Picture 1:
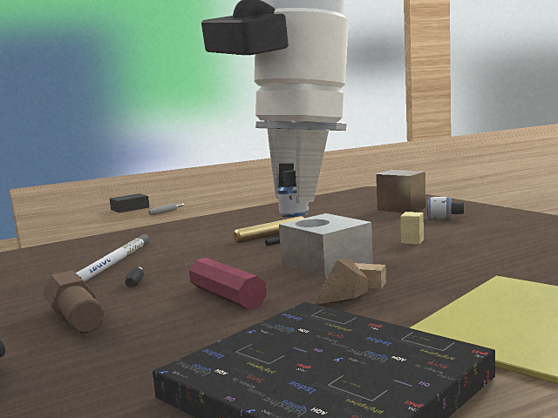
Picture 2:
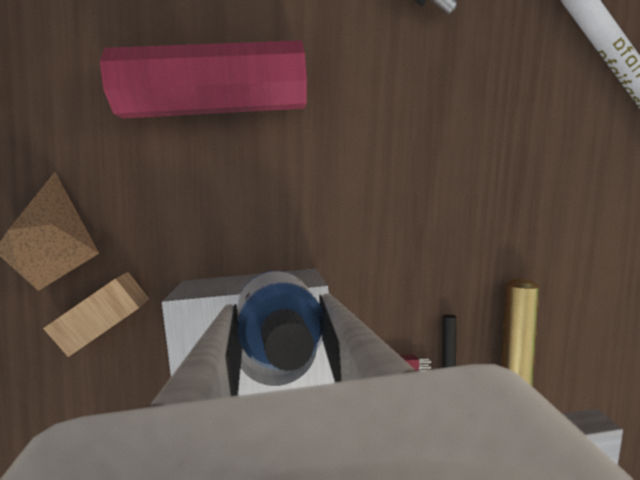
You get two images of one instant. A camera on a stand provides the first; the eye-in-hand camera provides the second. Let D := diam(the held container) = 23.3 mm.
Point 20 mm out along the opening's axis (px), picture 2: [277, 371]

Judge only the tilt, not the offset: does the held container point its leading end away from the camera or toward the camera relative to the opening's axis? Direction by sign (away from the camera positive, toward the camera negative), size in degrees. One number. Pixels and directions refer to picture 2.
-1
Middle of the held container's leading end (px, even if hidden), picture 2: [274, 305]
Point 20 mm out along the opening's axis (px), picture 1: [310, 199]
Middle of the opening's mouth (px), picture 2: [276, 346]
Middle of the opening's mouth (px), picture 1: [312, 223]
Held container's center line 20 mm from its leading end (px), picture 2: [282, 325]
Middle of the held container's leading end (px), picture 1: [294, 215]
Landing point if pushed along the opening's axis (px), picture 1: [295, 226]

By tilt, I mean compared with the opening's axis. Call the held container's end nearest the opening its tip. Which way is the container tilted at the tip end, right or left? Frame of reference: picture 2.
Left

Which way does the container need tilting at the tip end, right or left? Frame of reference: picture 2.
Right
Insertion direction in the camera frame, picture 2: [-0.11, -0.12, 0.99]
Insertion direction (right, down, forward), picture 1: [0.07, 0.98, 0.20]

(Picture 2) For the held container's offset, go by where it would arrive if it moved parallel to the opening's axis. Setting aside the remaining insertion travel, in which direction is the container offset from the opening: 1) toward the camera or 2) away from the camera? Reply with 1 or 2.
1

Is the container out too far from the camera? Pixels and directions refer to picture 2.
No
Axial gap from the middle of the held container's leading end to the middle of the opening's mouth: 9.5 mm
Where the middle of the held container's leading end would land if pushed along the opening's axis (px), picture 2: [274, 298]
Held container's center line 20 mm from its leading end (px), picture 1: [291, 190]

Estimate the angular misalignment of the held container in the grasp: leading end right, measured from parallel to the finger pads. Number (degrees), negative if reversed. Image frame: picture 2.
-5
